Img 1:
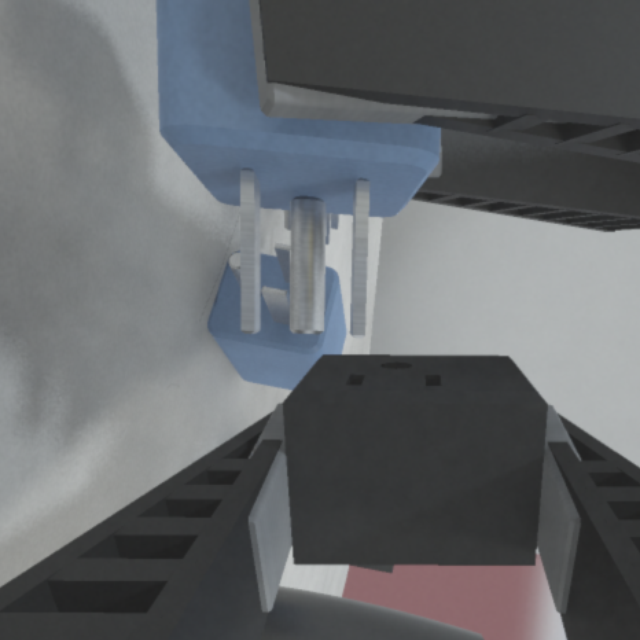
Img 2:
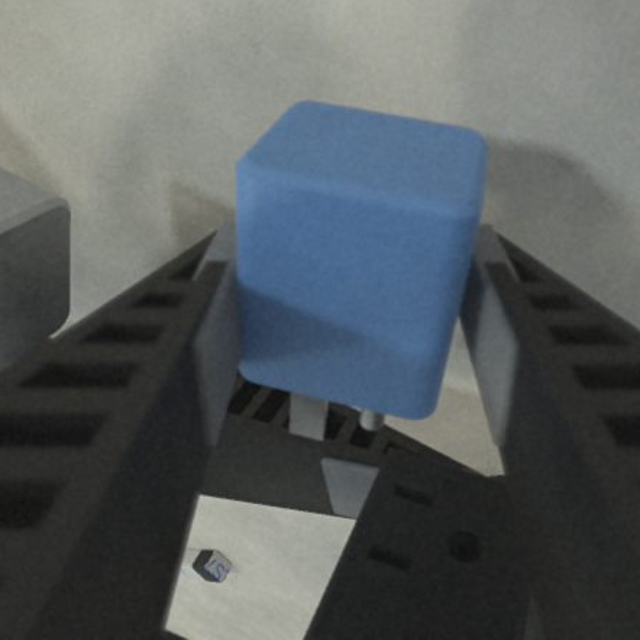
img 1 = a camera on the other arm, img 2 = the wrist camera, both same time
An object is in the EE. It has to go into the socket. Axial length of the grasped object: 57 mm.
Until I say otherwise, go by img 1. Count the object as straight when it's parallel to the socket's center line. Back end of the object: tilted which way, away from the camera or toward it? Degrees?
Away from the camera, 8.0°
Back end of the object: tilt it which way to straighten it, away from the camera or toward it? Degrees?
Toward the camera, 8.0°
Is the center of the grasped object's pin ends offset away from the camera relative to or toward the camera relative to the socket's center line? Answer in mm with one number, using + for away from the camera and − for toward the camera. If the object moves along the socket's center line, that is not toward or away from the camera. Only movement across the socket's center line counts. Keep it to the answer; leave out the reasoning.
-20
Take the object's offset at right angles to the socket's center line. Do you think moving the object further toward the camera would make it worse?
Yes
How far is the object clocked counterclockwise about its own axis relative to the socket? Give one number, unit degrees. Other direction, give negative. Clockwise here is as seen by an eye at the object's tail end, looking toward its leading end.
9.6
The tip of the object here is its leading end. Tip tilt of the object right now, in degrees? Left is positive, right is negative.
+3.0°
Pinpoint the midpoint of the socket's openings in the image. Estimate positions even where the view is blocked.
[395, 372]
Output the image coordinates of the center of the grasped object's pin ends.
[305, 334]
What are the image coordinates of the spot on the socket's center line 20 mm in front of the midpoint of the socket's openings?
[394, 252]
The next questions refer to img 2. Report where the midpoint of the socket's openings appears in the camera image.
[430, 534]
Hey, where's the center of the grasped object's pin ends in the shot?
[342, 414]
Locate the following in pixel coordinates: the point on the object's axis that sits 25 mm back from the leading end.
[353, 315]
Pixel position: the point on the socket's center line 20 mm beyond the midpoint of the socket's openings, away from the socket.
[433, 450]
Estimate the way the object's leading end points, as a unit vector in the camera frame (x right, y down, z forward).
[-0.10, 0.86, 0.50]
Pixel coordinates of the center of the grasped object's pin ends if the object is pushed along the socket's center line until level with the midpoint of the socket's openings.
[344, 452]
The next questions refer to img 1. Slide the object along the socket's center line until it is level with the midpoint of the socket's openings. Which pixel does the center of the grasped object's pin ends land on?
[309, 407]
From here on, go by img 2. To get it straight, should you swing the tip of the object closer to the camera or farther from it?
closer
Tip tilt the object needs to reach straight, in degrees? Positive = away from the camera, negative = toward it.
-5.0°
